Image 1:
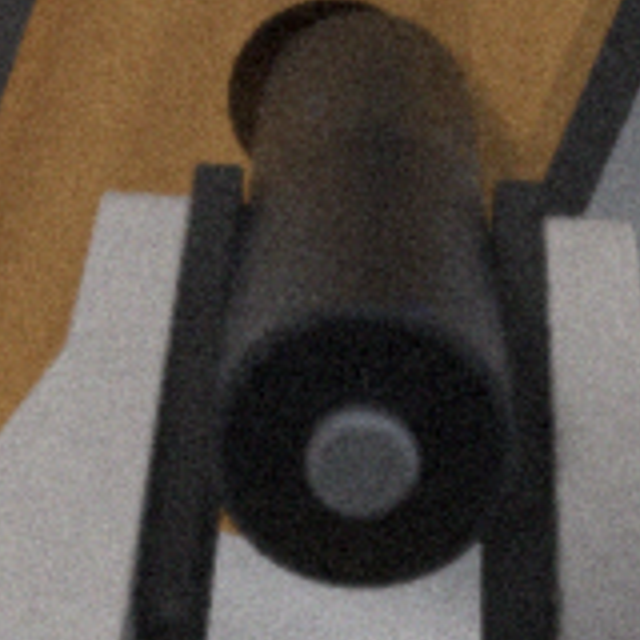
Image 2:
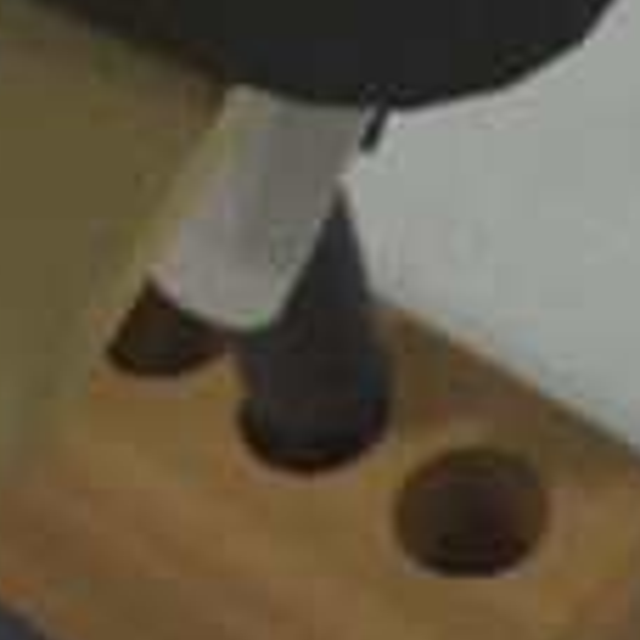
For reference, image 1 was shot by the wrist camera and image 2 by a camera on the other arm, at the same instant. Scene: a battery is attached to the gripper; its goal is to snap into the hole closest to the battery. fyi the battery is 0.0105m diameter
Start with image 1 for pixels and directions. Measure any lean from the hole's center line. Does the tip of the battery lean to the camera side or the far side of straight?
It leans to the far side, by 4.3°.
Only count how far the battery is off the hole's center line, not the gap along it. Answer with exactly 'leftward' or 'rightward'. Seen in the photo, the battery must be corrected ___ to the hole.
leftward
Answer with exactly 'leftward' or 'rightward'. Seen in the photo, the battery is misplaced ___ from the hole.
rightward
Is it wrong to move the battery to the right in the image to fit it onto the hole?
Yes
